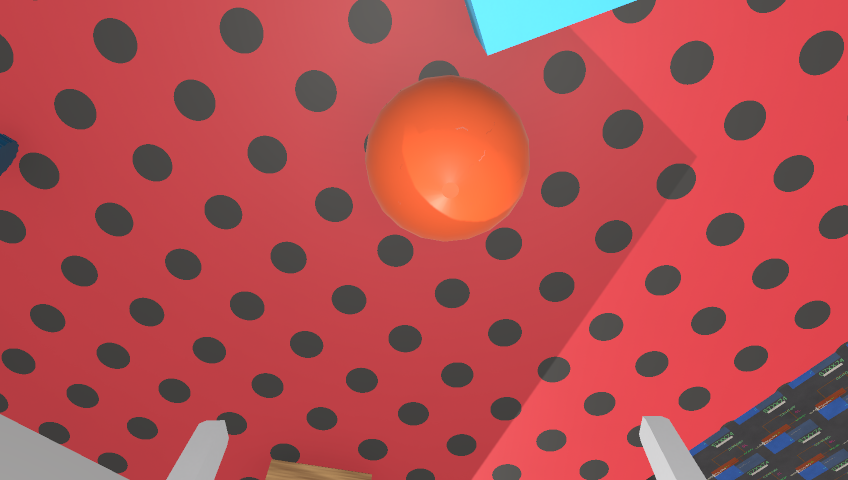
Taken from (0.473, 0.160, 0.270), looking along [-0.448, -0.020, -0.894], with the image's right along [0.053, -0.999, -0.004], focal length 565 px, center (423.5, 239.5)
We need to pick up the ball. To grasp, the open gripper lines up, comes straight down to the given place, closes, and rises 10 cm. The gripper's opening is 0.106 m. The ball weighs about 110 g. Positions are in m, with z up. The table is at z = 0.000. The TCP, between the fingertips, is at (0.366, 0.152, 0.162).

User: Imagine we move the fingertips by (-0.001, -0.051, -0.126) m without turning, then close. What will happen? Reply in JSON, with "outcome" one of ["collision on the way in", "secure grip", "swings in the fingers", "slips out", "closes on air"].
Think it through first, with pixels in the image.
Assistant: Open fingertips: (426, 230) and (657, 226)
Their height above the table: 0.036 m
Way in: a finger hits the ball at (425, 237).
Answer: {"outcome": "collision on the way in"}

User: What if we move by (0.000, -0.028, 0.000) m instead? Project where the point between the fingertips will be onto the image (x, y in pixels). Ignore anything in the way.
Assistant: (543, 431)
